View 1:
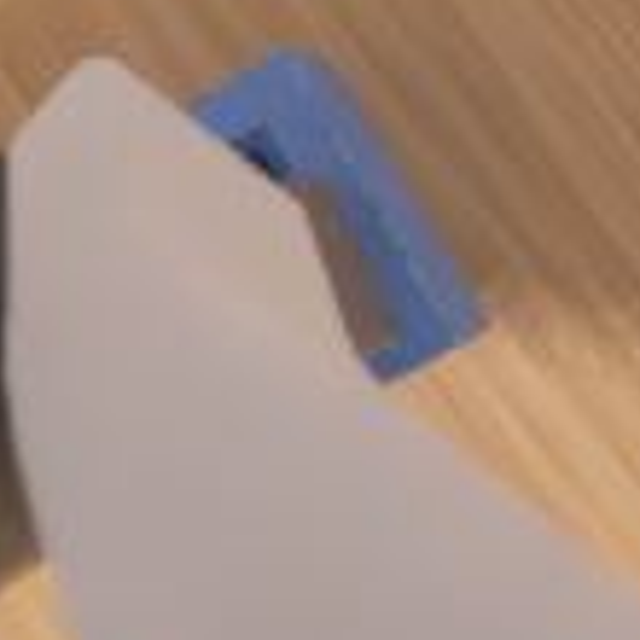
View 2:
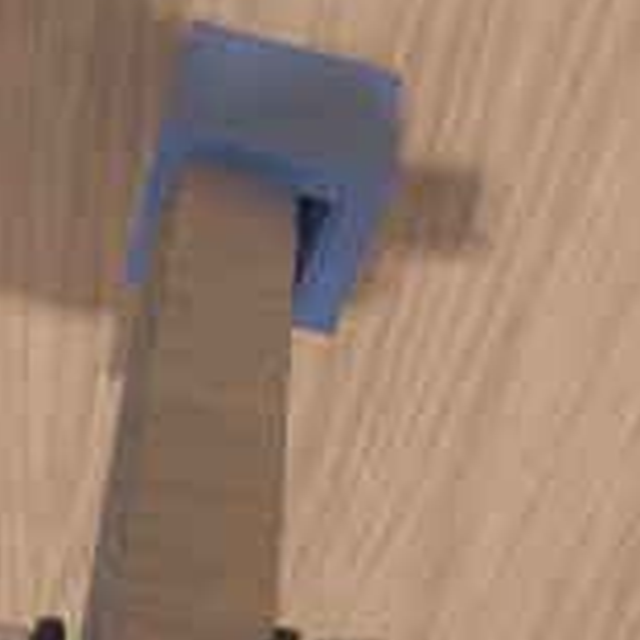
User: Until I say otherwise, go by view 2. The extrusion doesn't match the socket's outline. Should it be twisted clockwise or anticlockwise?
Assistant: anticlockwise
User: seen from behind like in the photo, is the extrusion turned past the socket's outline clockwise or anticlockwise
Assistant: clockwise
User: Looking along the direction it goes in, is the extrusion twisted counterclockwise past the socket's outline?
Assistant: No.
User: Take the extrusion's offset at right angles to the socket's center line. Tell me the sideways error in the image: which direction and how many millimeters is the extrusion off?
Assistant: Left, 3.9 mm
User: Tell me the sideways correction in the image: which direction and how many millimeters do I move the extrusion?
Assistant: Right, 3.9 mm
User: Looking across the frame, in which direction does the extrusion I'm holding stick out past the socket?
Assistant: To the left.
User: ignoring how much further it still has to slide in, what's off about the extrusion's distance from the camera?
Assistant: it's too close
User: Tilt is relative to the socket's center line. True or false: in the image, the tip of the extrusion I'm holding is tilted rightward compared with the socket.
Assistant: False
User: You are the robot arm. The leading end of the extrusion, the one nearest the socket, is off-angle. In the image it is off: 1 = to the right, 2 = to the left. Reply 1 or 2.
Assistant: 2
